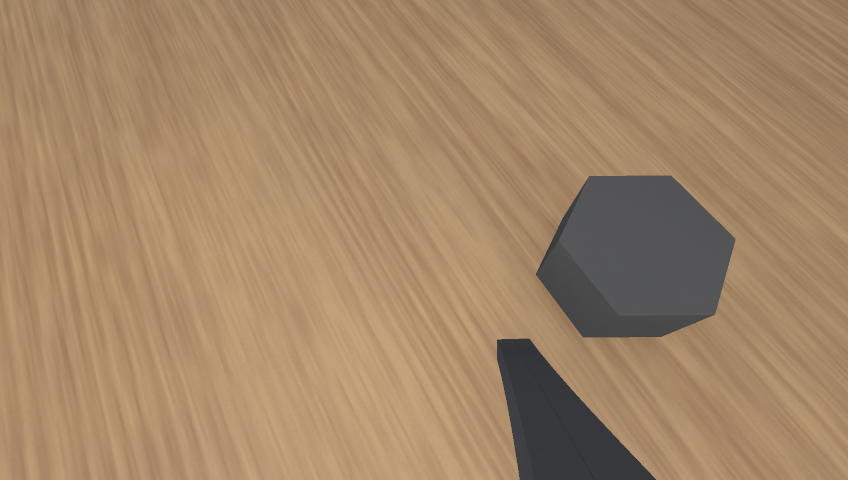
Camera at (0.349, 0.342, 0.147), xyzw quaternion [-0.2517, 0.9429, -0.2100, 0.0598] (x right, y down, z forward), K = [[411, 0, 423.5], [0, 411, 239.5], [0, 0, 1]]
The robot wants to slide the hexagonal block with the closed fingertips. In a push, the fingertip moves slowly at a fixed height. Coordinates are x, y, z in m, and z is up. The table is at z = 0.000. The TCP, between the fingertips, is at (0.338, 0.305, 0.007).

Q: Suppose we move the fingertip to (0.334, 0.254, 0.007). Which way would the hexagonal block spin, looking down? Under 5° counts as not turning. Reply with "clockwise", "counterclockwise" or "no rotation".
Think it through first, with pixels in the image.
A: The push goes from (512, 347) to (577, 234).
In the image, it goes mostly up.
The center of mass is at (626, 258). Projected to the push's height, it's at (616, 266).
The push's line passes left of the center of mass.
Pushing up, left of the center of mass, turns it clockwise.
Answer: clockwise

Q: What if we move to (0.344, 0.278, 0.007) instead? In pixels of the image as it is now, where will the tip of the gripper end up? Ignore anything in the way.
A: (526, 272)

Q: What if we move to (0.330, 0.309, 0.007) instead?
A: (527, 368)
